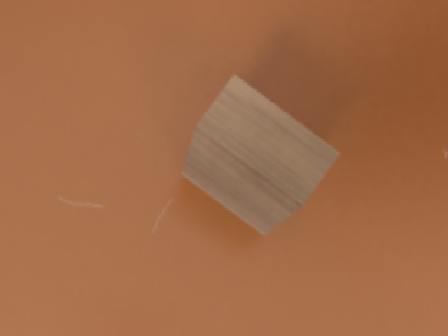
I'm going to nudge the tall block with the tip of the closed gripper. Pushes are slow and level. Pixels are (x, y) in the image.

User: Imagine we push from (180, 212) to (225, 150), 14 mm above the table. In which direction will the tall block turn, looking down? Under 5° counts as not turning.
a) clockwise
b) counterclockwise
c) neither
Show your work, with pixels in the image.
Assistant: In the image, it goes mostly up.
The center of mass is at (251, 165). Projected to the push's height, it's at (243, 176).
The push's line passes left of the center of mass.
Pushing up, left of the center of mass, turns it clockwise.
Answer: a
